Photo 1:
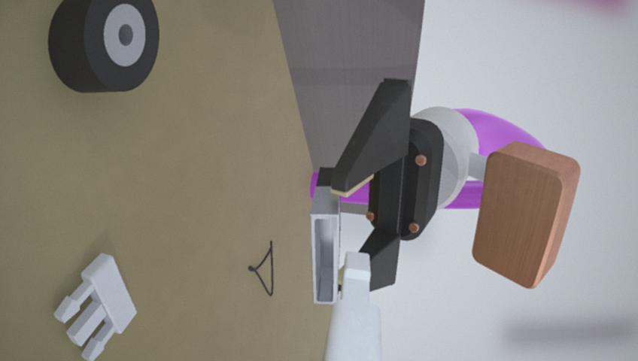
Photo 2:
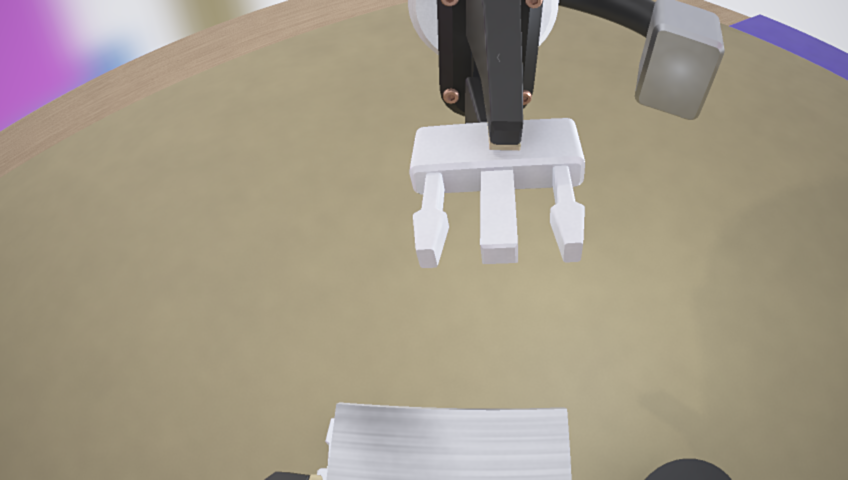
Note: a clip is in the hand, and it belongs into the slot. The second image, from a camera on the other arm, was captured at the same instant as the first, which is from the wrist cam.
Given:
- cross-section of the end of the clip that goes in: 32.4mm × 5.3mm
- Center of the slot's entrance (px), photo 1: [324, 263]
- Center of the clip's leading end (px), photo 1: [347, 301]
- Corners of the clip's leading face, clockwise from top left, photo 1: [346, 250], [369, 254], [348, 342], [329, 339]
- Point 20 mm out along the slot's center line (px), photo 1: [319, 306]
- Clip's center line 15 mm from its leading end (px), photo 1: [343, 345]
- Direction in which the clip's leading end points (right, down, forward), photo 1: [0.12, -0.33, 0.94]
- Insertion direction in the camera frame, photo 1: [0.08, -0.37, 0.93]
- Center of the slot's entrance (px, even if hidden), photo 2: [451, 415]
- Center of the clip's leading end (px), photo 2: [499, 255]
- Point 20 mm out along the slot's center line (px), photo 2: [454, 308]
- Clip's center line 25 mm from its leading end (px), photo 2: [497, 164]
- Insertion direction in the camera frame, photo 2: [-0.05, 0.77, -0.63]
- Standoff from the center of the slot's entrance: 26.5 mm
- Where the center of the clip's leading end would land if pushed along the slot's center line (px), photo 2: [505, 401]
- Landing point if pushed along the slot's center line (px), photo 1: [348, 244]

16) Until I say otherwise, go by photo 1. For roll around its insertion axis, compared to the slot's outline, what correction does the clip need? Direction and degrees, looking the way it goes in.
Counterclockwise 7°

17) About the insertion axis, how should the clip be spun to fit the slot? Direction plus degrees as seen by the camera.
CCW 7°

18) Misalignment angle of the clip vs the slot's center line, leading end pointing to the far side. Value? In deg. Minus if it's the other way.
+2

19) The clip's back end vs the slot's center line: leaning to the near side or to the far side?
Near side

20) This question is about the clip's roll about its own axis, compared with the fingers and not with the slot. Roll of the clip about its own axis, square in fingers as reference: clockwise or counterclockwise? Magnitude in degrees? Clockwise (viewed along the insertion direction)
Clockwise, 7 degrees

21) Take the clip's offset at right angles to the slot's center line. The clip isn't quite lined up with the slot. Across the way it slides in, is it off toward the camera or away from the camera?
toward

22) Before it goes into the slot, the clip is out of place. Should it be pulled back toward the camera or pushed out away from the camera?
Pushed out

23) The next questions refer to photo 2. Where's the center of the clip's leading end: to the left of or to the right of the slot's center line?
Right

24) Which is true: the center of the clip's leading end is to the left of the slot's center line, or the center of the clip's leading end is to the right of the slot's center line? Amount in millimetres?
Right, 8.2 mm
